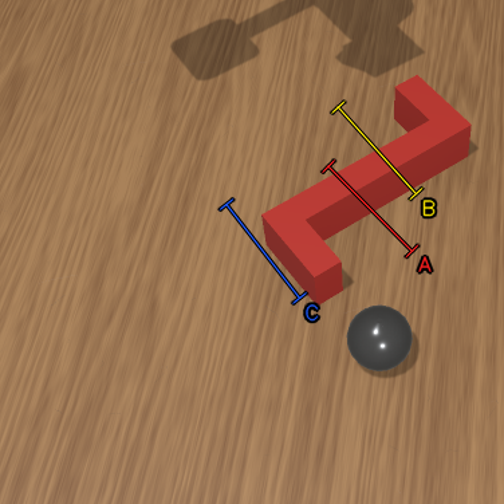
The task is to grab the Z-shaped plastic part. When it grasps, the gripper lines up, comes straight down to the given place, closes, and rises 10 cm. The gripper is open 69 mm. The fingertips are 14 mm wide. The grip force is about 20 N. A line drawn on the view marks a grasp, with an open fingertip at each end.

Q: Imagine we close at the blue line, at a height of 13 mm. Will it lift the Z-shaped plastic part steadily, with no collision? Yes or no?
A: No
